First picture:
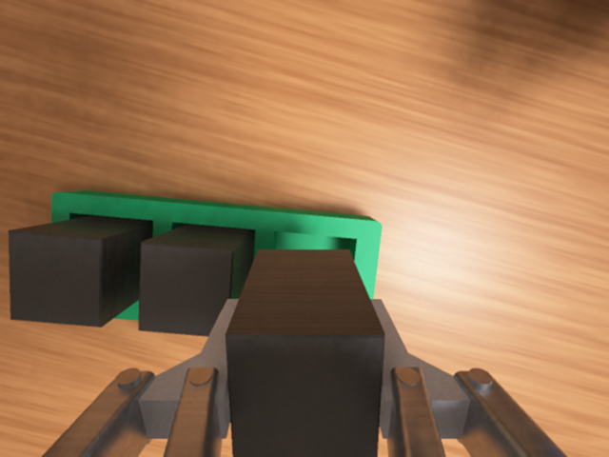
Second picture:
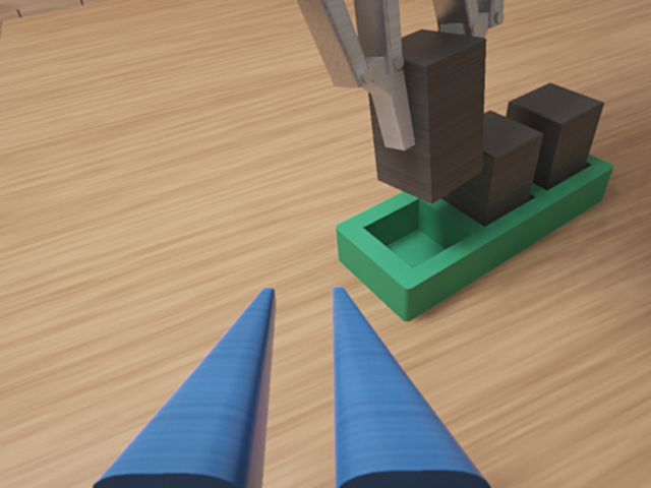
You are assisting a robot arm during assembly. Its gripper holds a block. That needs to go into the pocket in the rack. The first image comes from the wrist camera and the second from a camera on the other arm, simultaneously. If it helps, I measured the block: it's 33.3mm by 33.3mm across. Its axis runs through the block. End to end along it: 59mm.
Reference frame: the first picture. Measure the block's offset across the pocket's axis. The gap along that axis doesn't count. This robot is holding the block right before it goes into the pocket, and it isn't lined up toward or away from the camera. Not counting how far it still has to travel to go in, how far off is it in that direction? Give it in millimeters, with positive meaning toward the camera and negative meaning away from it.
+2.9 mm

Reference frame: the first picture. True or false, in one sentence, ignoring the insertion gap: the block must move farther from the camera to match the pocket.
True, it must move farther from the camera.

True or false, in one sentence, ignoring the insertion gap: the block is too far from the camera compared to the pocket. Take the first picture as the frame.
False, it is not too far from the camera.

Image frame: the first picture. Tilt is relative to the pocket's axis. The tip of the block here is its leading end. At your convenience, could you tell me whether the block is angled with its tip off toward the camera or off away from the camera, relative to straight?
Toward

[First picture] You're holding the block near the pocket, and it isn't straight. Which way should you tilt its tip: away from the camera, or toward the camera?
away

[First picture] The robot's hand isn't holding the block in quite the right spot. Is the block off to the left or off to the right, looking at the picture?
It's off to the left.

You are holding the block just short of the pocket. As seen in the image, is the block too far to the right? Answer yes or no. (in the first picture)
No

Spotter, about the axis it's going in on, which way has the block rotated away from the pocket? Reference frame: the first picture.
Counterclockwise

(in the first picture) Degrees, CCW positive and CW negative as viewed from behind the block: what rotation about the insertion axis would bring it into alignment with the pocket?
-5.2°
